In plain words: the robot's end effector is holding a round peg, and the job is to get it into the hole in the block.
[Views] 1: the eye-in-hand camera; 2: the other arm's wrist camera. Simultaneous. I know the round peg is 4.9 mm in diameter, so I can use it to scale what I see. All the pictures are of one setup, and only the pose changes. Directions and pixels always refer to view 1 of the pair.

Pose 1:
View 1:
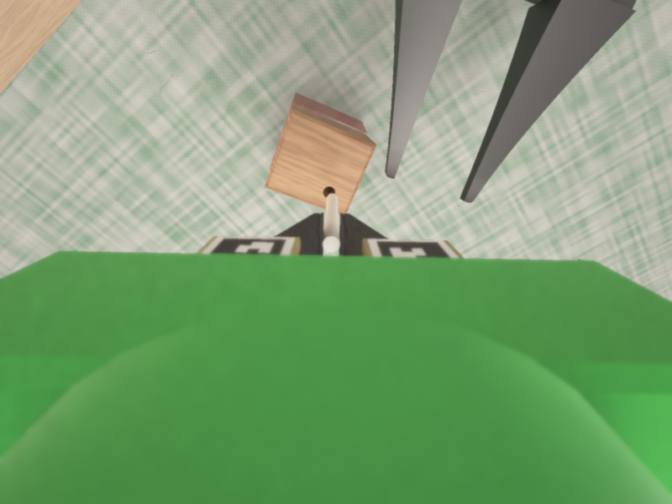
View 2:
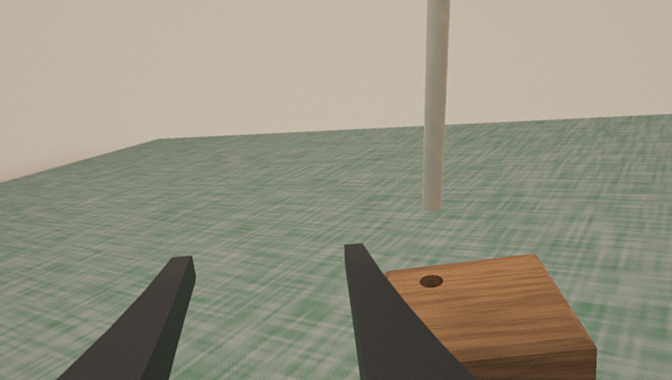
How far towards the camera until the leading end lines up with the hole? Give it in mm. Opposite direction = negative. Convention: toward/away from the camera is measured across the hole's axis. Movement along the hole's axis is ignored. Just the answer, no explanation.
-4.2
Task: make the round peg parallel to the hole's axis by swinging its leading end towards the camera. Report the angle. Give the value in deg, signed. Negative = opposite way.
7
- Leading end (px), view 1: (332, 198)

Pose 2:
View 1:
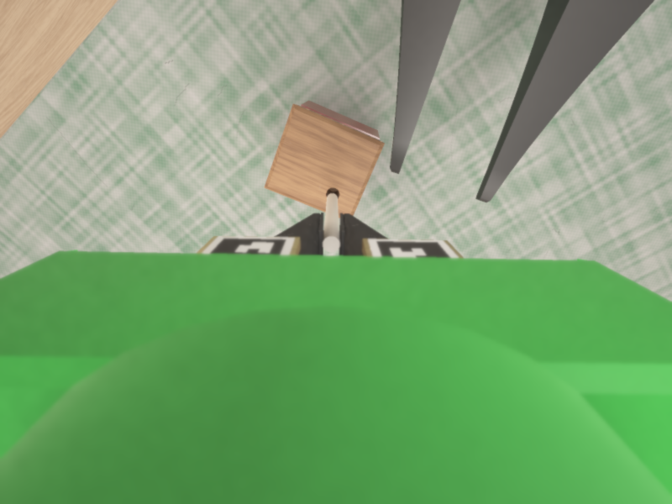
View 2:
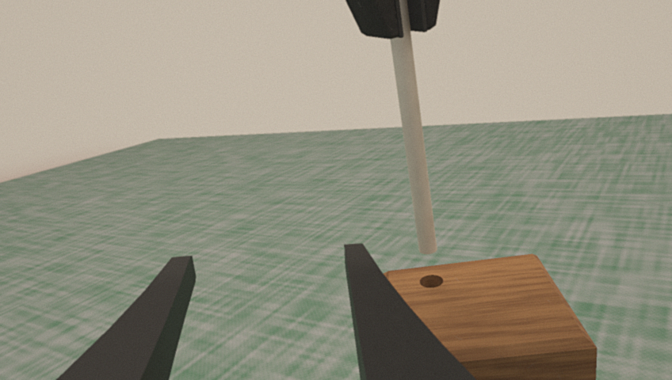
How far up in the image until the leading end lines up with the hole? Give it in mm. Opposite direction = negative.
0.1
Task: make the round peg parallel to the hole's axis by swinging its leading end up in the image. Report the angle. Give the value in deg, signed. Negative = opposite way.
0
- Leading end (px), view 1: (332, 198)
